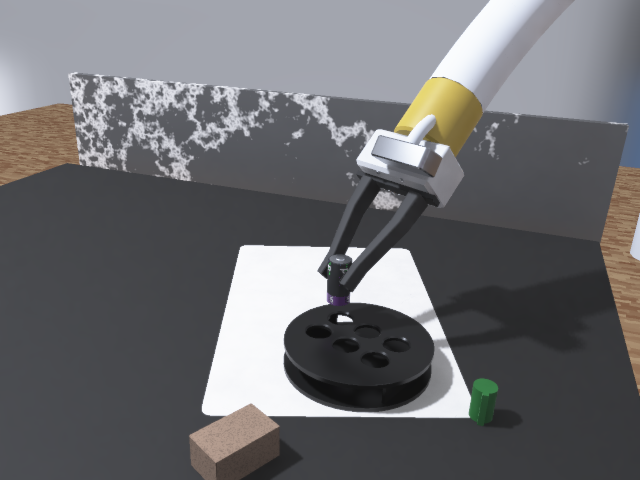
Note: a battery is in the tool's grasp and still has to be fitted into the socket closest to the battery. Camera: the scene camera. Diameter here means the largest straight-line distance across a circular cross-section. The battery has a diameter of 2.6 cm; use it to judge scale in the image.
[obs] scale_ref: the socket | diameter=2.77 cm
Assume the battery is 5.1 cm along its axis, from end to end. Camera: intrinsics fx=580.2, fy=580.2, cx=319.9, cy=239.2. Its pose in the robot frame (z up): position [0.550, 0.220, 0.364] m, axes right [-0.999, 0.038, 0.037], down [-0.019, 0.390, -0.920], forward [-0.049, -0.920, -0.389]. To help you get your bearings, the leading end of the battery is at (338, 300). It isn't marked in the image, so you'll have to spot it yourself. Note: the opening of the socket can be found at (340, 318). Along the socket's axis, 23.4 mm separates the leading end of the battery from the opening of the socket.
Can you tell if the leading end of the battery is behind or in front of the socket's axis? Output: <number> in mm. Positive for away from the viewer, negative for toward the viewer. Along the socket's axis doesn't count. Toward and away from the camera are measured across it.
-2.3
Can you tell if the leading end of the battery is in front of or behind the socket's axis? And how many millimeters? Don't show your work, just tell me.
2.3 mm in front
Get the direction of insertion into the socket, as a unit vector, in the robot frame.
[0.00, 0.00, -1.00]
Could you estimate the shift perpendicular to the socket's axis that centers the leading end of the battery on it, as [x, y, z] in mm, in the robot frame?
[-4.4, -1.9, 0.0]
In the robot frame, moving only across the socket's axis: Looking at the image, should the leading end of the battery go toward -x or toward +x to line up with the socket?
-x
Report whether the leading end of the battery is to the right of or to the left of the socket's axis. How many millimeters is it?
4.2 mm left
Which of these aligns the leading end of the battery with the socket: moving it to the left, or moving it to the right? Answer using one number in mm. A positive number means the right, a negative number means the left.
4.2
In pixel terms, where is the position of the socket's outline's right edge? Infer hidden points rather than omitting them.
(353, 318)
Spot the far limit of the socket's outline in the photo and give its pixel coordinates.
(341, 311)
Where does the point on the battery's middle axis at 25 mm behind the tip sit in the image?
(339, 280)
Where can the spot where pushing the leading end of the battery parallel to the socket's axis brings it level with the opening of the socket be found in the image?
(337, 318)
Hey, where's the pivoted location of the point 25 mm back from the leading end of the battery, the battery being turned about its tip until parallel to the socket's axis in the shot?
(339, 280)
